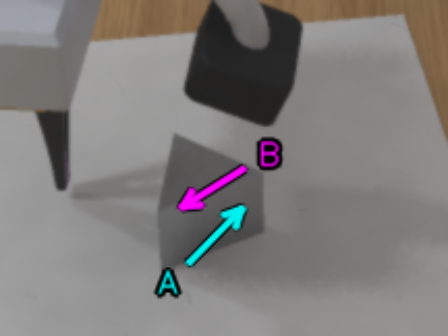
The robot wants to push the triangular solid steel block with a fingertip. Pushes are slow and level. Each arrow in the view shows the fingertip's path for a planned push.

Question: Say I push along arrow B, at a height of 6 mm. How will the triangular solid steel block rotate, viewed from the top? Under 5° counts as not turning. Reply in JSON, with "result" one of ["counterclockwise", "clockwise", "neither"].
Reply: {"result": "counterclockwise"}
